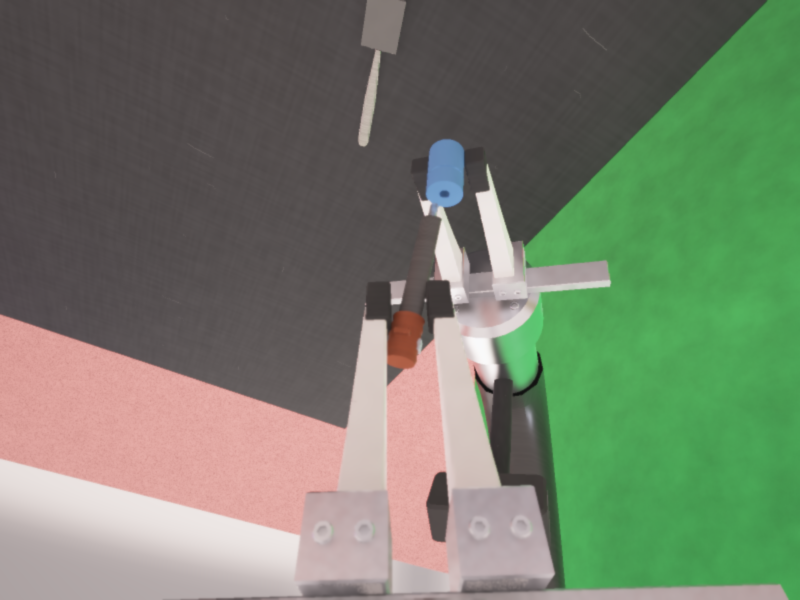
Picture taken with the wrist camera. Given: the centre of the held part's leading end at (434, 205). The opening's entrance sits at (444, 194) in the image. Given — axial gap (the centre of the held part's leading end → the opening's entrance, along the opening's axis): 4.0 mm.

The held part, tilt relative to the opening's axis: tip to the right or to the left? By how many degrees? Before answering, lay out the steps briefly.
Tip at (434, 205)
50 mm back along its center line: (409, 315)
If it were straight, that would be at (426, 317)
The difference has a component of 17.2 px to the left
At about 2.97 px/mm, that's 17.2 / 2.97 = 5.8 mm
Its rear end leans asin(5.8 / 50) = 7° that way, so its tip points to the right
So: 7° right
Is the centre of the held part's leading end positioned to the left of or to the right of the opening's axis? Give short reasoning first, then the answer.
Tip at (434, 205), opening at (444, 194)
Gap along the axis ≈ 4.0 mm
Pushed straight in, it lands at (435, 197)
Its miss has a component of 9.1 px to the left
Scale that way ≈ 2.54 px/mm
Offset = 9.1 / 2.54 = 3.6 mm
So: Left
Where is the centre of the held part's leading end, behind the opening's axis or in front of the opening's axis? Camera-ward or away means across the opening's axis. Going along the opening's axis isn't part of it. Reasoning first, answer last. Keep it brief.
Tip at (434, 205), opening at (444, 194)
Gap along the axis ≈ 4.0 mm
Pushed straight in, it lands at (435, 197)
Its miss has a component of 3.9 px away from the viewer
Scale that way ≈ 1.79 px/mm
Offset = 3.9 / 1.79 = 2.2 mm
So: Behind
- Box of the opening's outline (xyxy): [439, 190, 449, 197]
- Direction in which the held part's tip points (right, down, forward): [0.20, -0.84, 0.50]
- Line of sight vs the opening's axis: 46°
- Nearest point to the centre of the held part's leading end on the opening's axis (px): (444, 202)
